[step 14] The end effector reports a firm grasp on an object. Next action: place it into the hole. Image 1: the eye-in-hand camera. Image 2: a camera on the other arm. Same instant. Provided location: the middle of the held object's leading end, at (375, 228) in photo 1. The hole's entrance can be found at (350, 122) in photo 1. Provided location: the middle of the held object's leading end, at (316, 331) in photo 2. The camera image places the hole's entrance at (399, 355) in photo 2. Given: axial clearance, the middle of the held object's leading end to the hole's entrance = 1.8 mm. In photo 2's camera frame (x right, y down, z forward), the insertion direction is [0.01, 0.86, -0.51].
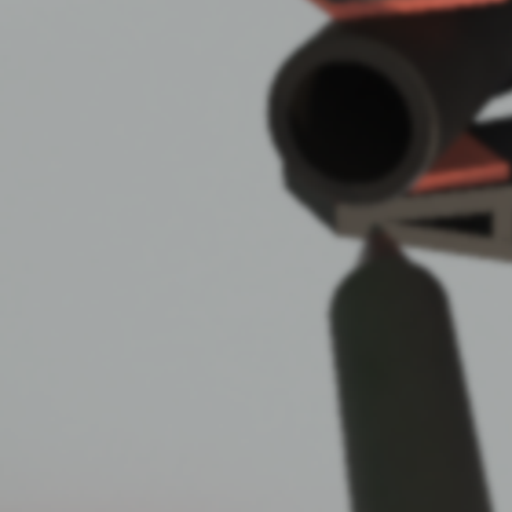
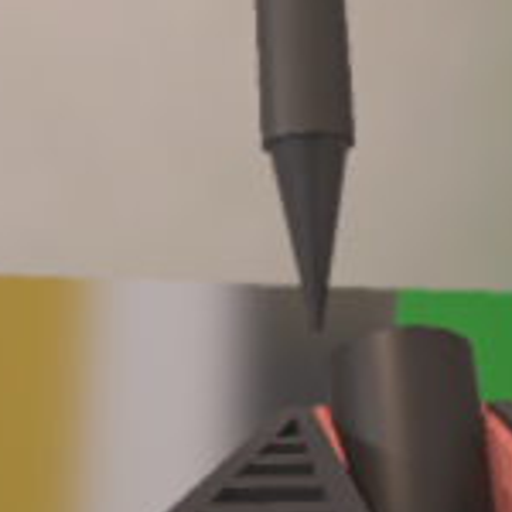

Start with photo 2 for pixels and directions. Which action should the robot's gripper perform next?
Tilt the object's back end 2° to the left and 21° away from the viewer, pivoting on its leading end. Shift the object 0.8 cm to the right and 0.4 cm away from the viewer. Then push it straight in.
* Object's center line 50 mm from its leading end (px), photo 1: (414, 469)
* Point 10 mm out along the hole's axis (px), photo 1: (313, 158)
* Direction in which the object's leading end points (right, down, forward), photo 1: [-0.13, -0.39, 0.91]
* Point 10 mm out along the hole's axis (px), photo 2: (390, 273)
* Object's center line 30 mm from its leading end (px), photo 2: (303, 58)
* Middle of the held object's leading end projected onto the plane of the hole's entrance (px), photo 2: (317, 346)
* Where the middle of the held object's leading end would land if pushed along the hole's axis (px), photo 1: (381, 221)
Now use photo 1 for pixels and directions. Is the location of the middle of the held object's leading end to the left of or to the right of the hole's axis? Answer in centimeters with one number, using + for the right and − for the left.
0.3
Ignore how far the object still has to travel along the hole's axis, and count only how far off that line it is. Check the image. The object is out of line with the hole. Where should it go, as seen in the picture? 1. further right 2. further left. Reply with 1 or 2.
2
